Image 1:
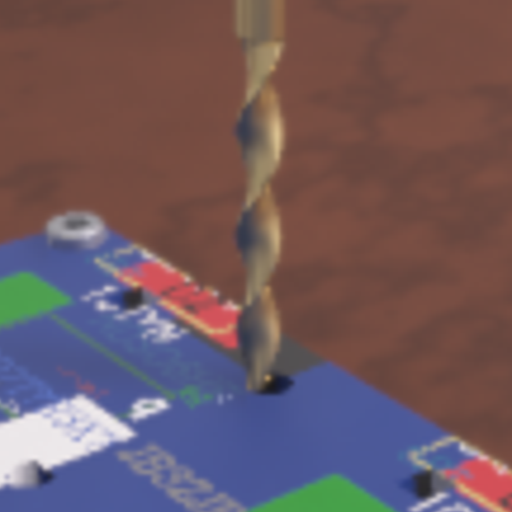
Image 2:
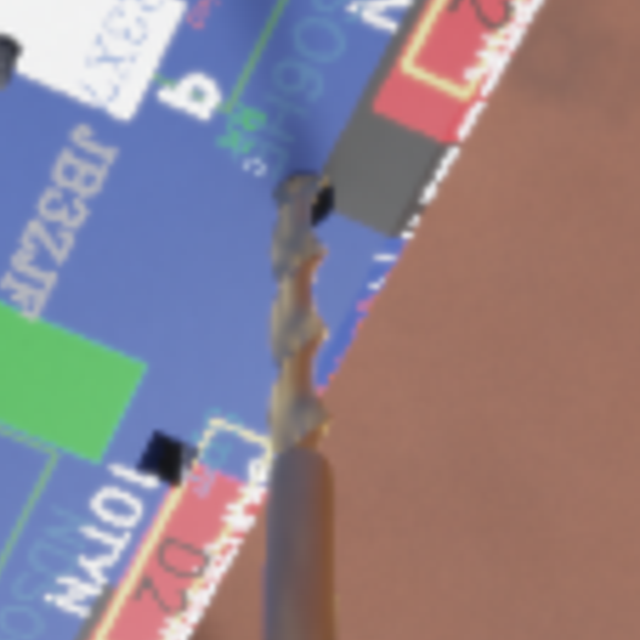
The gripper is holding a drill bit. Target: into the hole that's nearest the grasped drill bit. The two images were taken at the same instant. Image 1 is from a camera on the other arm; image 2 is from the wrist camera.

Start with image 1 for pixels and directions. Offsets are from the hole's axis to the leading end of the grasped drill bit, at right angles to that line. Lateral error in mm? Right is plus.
-1.1 mm
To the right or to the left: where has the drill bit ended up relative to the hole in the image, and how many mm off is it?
To the left, 1.1 mm
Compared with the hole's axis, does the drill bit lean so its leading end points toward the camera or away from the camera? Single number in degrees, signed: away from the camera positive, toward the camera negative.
4
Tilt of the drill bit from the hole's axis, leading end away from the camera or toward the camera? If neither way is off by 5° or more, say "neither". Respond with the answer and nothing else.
neither
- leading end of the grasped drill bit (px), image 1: (256, 381)
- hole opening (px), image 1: (269, 384)
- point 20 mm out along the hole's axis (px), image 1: (246, 187)
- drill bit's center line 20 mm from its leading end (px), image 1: (258, 190)
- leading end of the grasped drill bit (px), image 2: (298, 187)
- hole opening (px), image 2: (305, 199)
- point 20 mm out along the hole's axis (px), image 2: (306, 320)
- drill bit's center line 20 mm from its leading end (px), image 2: (299, 340)
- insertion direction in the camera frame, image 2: [0.00, -0.47, 0.88]
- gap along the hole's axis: 0.3 mm
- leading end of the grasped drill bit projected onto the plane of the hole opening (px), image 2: (298, 185)
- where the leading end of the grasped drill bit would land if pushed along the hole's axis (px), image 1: (256, 384)
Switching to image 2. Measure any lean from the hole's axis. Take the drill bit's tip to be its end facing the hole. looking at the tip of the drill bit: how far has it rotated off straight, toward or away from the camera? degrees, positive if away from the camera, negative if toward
-7°
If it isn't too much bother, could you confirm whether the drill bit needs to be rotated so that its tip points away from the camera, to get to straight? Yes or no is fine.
Yes
